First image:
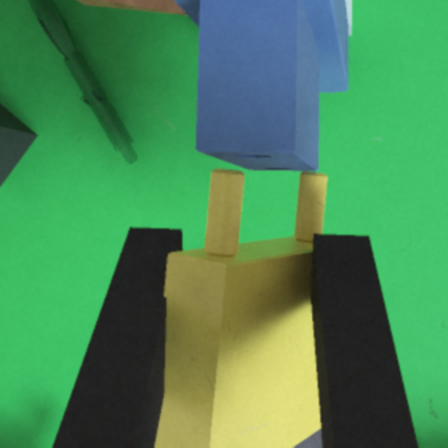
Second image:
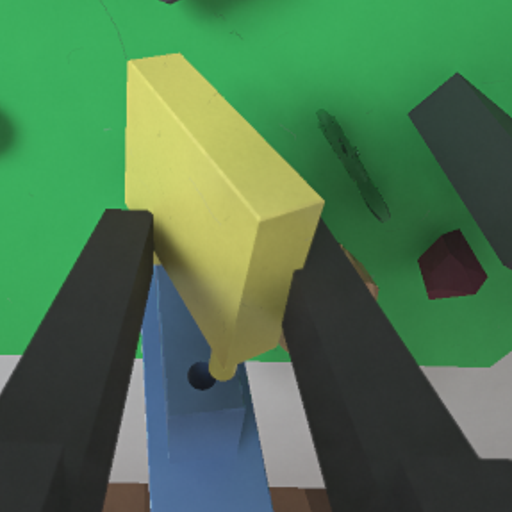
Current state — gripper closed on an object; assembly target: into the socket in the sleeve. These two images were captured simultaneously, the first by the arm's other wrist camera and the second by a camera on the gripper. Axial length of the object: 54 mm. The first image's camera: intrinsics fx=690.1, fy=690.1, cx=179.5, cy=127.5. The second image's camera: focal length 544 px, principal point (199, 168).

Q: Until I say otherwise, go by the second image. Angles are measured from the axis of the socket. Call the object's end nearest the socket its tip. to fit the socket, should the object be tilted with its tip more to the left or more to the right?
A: right
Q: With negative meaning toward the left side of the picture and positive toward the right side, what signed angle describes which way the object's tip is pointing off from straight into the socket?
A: -4°
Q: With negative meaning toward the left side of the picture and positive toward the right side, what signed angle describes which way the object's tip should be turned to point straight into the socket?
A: +4°
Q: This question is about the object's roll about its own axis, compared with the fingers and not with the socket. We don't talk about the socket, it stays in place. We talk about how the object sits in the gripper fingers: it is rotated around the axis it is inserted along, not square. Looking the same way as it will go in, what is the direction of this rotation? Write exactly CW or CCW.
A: CCW
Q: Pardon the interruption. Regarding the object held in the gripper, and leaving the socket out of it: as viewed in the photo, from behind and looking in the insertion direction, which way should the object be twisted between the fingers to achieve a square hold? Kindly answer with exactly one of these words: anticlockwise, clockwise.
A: clockwise
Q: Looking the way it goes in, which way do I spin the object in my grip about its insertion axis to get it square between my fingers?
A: Clockwise
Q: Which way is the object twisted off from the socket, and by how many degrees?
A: Counterclockwise, 20°
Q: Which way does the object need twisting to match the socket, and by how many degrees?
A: Clockwise, 20°
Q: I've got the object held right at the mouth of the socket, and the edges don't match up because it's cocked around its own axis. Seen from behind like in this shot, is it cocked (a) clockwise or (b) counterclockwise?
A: b
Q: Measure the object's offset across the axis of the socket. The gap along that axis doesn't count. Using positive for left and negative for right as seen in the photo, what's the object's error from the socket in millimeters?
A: +1.7 mm
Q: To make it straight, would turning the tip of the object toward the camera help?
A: No
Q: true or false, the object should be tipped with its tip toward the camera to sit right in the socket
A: false
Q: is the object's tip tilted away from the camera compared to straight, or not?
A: no
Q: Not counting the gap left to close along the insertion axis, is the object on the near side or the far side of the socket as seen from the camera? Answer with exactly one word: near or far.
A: near
